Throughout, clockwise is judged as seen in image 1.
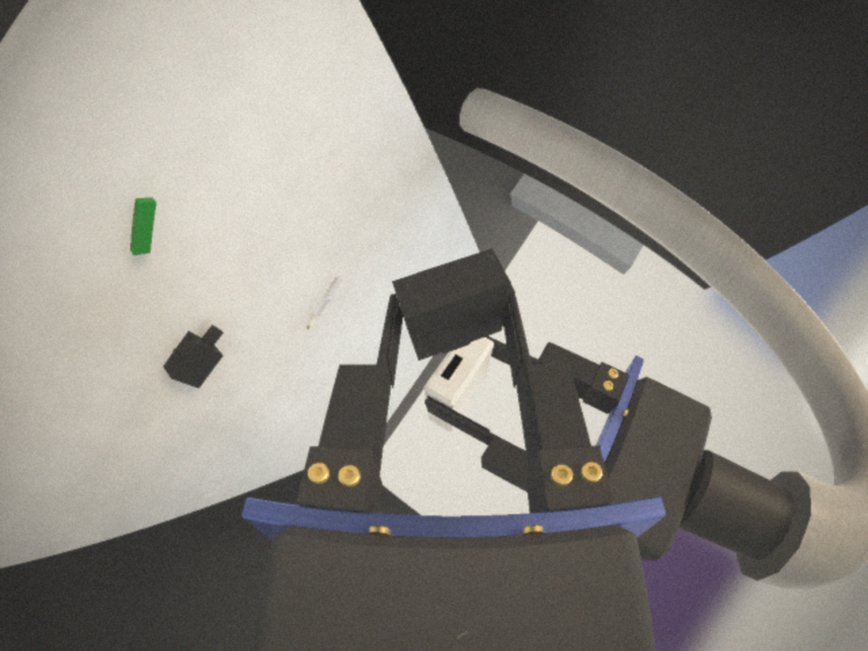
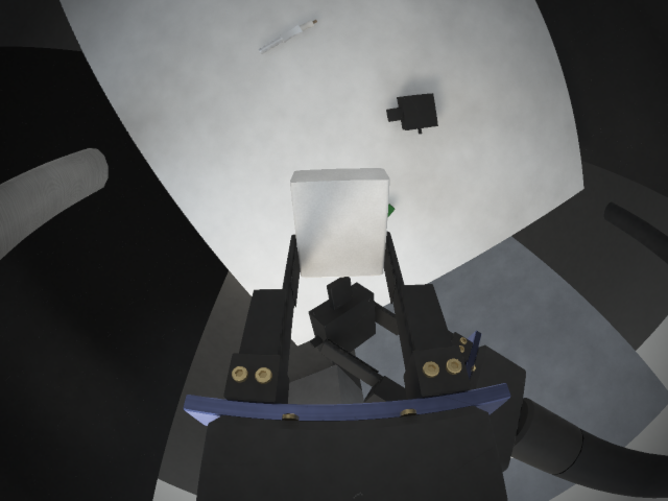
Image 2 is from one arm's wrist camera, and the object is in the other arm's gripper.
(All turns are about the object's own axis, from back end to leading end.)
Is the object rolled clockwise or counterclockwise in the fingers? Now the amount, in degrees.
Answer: counterclockwise, 20°
